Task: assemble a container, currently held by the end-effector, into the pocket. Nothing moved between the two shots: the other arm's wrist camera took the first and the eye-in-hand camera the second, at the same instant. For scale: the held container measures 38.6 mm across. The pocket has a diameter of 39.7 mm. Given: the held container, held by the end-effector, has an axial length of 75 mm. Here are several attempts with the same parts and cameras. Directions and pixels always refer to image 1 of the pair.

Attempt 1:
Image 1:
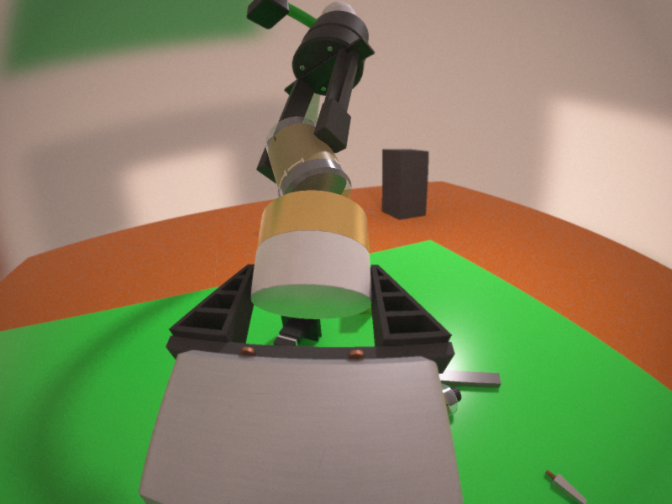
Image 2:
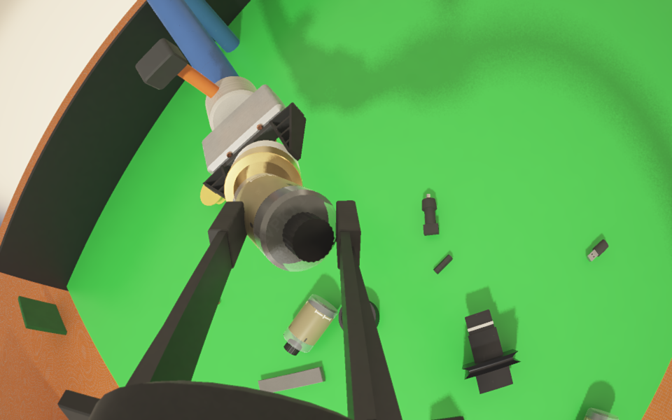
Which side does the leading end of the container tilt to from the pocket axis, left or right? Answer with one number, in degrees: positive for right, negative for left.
+19

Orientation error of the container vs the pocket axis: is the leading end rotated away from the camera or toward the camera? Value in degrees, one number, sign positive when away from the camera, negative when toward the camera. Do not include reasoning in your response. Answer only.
-9

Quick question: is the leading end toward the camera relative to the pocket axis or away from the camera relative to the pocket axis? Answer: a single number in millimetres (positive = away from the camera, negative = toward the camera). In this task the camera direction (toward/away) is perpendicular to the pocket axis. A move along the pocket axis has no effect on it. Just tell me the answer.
+1.9
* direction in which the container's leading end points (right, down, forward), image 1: [0.34, 0.78, -0.52]

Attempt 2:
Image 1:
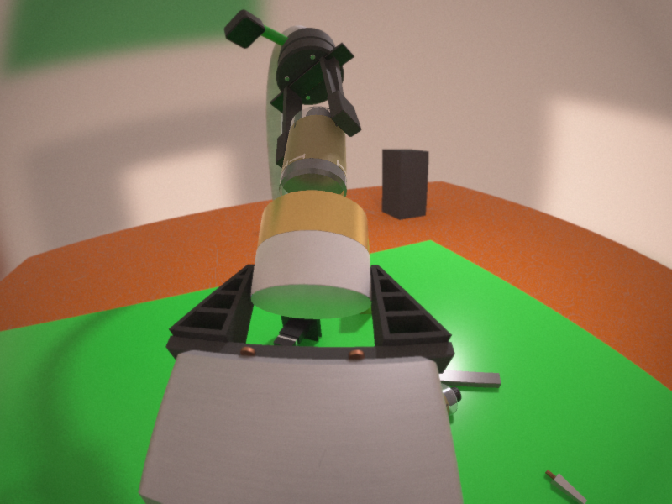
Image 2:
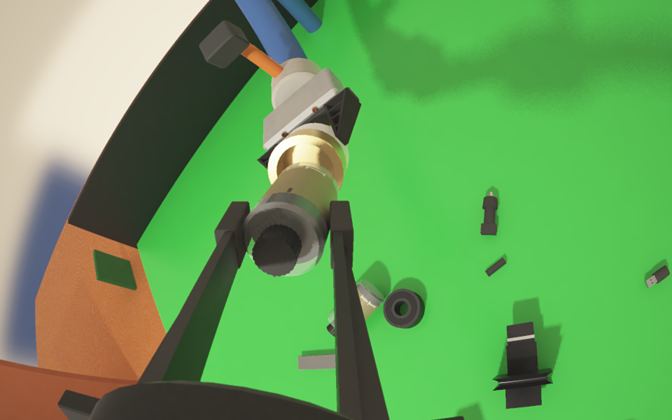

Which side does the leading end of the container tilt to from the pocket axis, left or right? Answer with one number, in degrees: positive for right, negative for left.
0

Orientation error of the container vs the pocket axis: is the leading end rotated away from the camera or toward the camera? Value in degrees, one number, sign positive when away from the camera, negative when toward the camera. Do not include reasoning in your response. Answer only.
0

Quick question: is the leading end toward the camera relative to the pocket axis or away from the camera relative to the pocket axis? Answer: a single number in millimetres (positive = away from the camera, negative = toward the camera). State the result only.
+7.0
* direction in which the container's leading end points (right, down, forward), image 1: [0.01, 0.89, -0.45]
